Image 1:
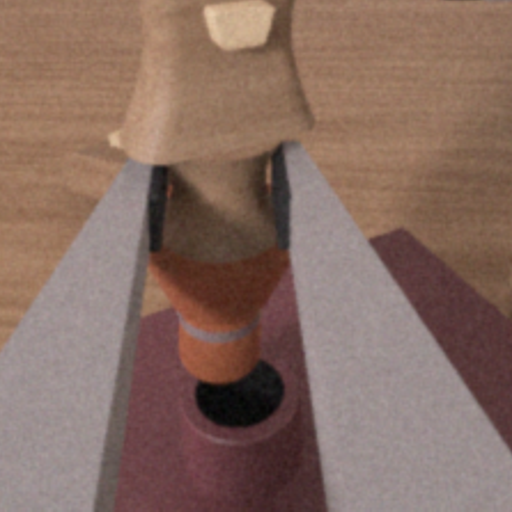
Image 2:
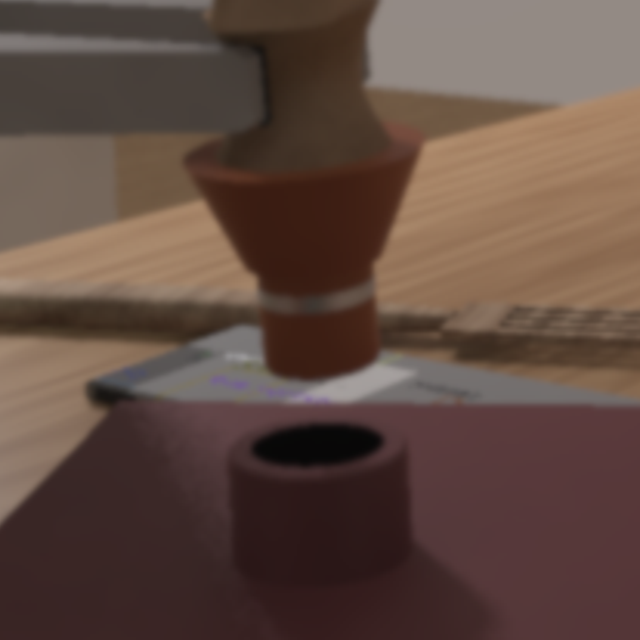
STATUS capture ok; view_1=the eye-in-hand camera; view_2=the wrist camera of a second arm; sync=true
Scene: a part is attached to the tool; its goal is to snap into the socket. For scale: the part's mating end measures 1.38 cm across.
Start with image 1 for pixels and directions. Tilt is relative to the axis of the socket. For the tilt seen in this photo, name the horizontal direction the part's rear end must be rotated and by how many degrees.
Left, 3°

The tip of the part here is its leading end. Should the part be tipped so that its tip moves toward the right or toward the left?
Its tip should move toward the right.

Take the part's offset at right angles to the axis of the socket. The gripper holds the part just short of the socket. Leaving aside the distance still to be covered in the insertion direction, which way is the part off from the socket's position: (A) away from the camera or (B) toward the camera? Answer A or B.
B

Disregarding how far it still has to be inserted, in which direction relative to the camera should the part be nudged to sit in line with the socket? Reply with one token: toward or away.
away

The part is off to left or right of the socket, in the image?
Left
